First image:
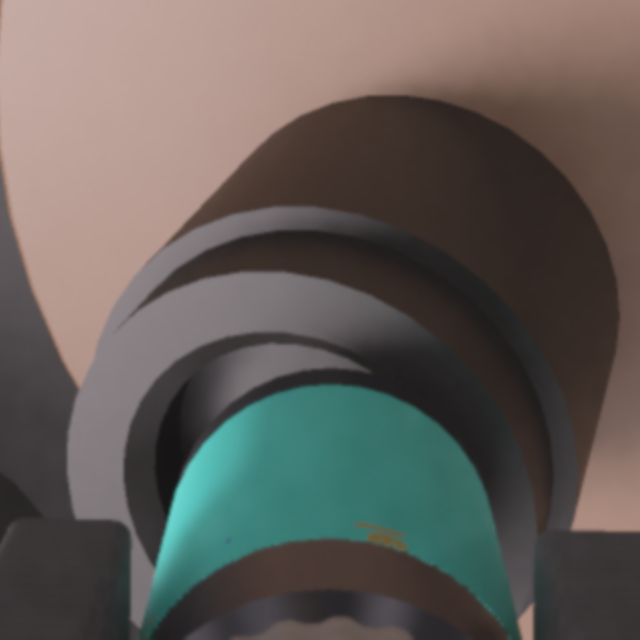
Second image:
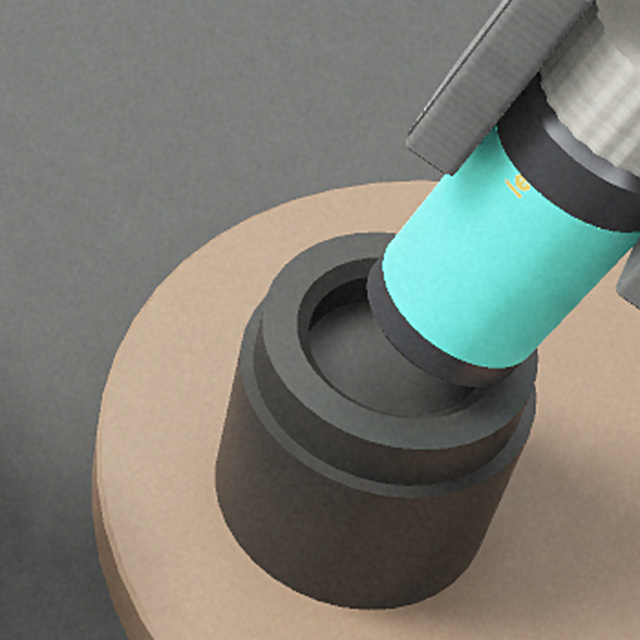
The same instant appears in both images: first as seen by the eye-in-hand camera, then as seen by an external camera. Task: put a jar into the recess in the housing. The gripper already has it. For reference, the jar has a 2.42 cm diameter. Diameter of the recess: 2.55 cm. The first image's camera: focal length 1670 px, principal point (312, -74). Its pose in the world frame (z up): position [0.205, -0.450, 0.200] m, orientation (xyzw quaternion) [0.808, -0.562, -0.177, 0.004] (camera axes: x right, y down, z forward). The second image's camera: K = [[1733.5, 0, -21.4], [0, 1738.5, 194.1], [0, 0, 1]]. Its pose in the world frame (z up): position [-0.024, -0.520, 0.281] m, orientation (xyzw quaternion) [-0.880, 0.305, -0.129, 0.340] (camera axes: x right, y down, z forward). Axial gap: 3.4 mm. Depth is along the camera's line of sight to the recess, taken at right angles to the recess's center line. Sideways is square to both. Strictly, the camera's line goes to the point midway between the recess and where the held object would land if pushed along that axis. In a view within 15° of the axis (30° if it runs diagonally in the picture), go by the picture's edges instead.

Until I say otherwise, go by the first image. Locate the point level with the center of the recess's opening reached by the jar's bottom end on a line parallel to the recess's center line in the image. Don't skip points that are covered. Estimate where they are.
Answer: (342, 490)
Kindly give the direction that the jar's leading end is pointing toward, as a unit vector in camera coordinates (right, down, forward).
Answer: [0.01, -0.02, 1.00]
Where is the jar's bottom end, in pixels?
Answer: (331, 513)
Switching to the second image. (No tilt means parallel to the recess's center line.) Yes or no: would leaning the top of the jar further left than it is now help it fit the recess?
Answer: yes
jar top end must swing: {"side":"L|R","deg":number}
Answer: {"side":"L","deg":17}
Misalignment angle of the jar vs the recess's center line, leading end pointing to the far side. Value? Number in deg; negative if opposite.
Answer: -9
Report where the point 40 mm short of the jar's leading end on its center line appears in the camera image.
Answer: (599, 136)
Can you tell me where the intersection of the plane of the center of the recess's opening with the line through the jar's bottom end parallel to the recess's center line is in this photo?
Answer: (430, 340)
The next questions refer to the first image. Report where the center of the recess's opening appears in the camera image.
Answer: (292, 501)
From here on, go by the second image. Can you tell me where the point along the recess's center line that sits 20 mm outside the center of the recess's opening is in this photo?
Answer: (428, 244)
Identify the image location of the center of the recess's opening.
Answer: (398, 335)
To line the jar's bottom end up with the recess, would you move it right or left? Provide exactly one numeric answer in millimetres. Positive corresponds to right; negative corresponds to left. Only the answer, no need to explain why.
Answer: -4.4
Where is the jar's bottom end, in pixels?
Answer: (435, 325)
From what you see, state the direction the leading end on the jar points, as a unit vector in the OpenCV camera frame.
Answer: [-0.34, 0.65, 0.68]
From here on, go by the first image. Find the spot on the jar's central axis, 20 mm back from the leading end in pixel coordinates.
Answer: (330, 627)
